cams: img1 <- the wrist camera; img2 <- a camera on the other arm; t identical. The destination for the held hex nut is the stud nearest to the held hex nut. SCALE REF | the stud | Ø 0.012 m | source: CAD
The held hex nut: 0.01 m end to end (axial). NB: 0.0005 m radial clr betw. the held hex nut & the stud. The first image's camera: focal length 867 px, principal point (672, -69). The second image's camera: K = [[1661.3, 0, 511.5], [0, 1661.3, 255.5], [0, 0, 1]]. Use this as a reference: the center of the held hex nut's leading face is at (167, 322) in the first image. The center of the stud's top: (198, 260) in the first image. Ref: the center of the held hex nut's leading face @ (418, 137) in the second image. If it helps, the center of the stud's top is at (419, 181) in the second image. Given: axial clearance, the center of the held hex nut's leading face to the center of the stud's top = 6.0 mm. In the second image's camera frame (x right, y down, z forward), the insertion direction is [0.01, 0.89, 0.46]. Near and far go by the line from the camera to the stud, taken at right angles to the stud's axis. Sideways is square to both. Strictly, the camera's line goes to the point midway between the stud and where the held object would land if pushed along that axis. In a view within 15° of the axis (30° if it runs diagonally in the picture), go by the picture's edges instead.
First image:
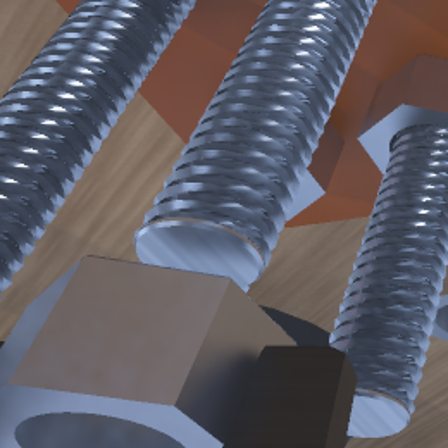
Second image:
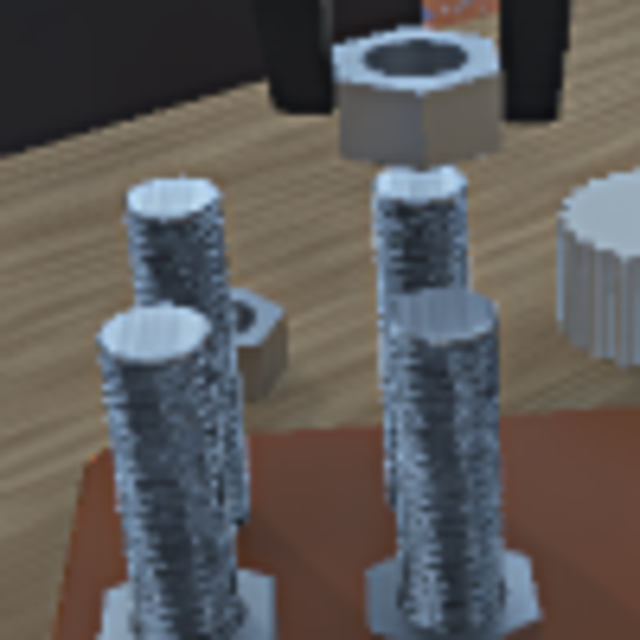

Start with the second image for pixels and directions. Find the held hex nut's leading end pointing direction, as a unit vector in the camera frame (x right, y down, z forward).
[0.01, 0.89, 0.46]
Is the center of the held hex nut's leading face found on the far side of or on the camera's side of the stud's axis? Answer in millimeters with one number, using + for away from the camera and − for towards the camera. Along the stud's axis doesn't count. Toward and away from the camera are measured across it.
0
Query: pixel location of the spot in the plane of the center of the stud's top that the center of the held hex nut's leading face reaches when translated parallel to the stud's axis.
(419, 181)
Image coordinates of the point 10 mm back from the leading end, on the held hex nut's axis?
(415, 59)
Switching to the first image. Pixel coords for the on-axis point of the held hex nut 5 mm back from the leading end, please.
(139, 381)
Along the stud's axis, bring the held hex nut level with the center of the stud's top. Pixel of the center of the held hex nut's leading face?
(198, 260)
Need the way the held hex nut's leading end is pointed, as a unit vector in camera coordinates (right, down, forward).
[0.01, -0.61, 0.79]
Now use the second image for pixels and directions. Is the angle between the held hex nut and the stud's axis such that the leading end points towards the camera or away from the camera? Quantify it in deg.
0 degrees
